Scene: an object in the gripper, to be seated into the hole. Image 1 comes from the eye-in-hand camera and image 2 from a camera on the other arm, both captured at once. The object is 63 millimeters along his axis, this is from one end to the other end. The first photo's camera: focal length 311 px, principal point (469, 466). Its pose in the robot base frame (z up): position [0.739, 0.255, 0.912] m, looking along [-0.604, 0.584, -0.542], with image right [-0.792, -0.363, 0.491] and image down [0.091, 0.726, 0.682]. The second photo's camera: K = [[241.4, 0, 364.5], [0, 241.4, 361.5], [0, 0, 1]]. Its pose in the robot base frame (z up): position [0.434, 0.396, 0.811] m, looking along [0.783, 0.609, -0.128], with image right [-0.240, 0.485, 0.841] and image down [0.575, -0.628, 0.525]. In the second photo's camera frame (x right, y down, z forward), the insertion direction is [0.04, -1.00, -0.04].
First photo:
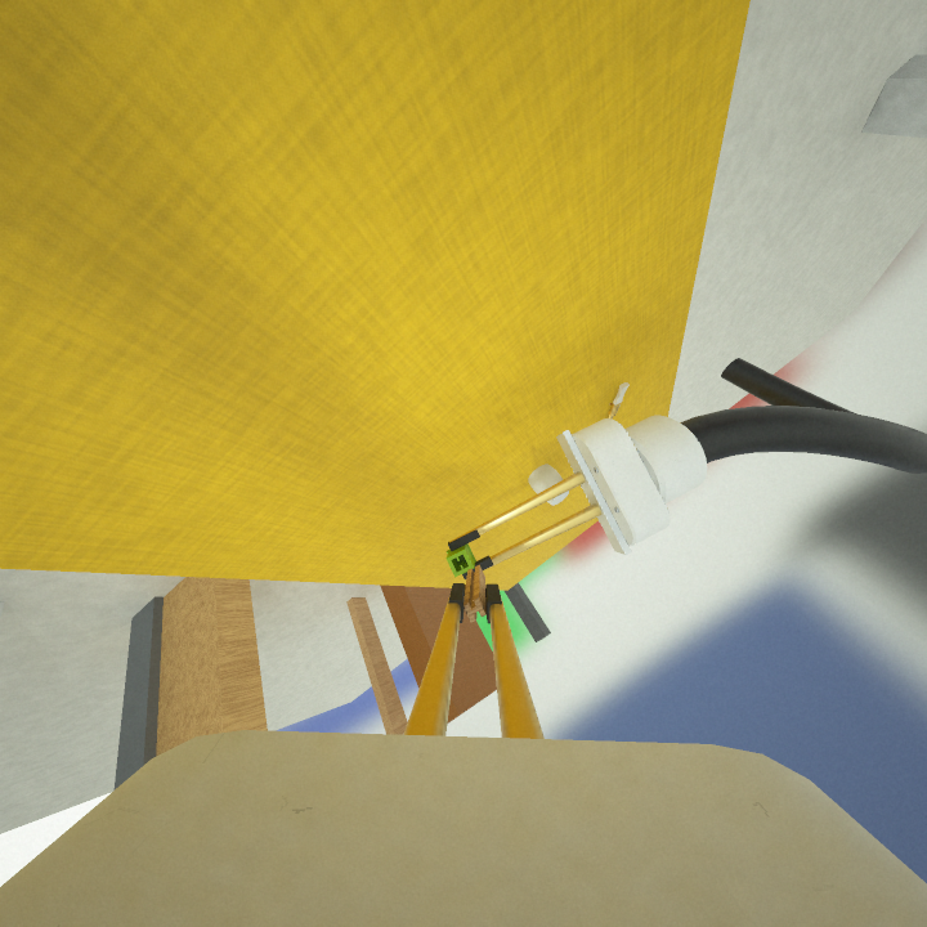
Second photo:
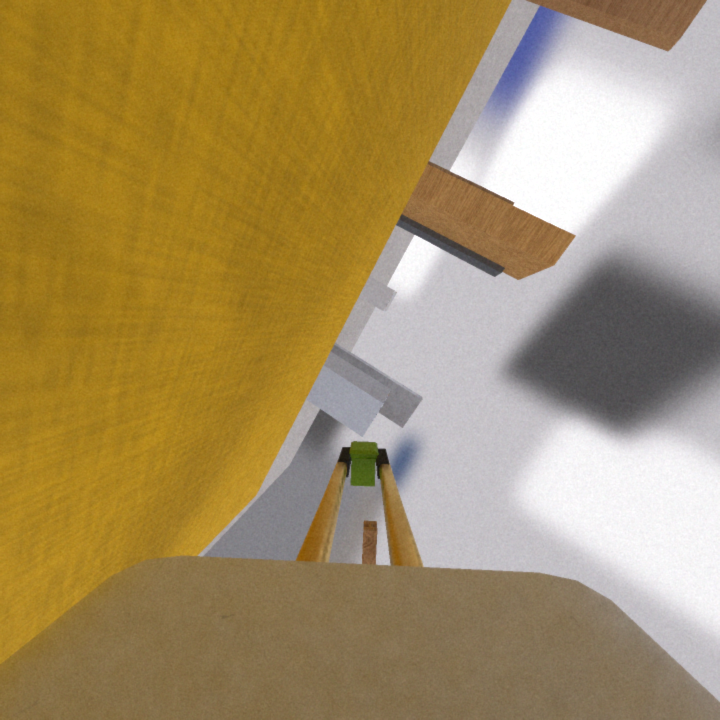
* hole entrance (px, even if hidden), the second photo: (362, 480)
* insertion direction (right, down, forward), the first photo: [0.03, 0.06, 1.00]
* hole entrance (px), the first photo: (459, 563)
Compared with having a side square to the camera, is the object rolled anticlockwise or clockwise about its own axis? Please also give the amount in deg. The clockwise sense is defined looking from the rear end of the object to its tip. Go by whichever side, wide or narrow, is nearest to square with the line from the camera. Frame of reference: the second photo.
Can't tell exactly from this view: somewhere between 7 deg clockwise and 28 deg anticlockwise. A closer look or another angle would help.
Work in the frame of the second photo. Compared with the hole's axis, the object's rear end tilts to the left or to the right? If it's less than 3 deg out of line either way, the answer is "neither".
neither
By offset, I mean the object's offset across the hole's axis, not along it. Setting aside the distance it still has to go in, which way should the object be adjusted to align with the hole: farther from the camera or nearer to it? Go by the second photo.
Farther
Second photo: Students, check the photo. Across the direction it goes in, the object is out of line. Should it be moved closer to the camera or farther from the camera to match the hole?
Farther
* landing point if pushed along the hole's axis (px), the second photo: (371, 489)
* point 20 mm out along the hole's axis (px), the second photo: (361, 508)
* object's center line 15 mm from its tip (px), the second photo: (369, 547)
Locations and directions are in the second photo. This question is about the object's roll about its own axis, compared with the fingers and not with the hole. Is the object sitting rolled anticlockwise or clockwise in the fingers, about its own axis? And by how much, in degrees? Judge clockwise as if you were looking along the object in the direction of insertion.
27 deg anticlockwise
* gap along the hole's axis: 2.35 cm
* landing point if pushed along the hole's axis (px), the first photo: (476, 564)
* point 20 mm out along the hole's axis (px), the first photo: (458, 570)
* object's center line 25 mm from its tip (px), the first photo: (476, 584)
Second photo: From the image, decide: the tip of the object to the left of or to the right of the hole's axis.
right
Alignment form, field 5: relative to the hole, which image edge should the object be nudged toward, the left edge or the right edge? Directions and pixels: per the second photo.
Left edge
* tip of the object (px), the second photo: (370, 524)
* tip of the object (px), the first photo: (476, 573)
